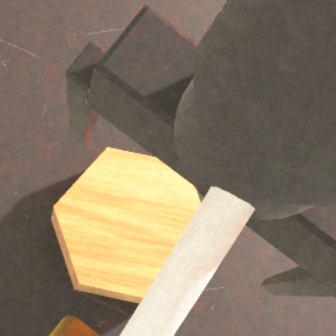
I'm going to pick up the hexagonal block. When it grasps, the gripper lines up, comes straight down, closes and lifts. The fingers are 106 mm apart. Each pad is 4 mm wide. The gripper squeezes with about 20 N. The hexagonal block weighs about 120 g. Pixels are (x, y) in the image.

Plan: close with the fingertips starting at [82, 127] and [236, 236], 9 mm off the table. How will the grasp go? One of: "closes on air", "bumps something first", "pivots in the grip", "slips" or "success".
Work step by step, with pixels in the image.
Way in: clear.
The fingers overlap it by 32 mm from their tips.
They meet a corner or a slope.
That's too steep for friction to hold.
Answer: slips
